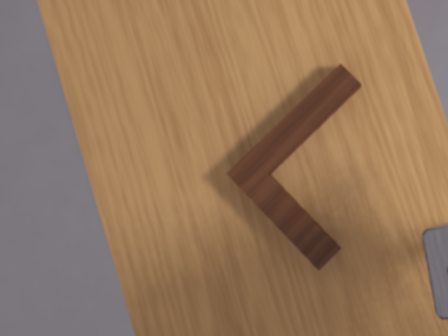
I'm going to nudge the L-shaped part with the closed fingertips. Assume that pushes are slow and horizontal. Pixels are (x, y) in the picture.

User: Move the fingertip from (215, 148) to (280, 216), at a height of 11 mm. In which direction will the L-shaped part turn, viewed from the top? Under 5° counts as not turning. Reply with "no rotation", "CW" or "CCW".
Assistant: CCW
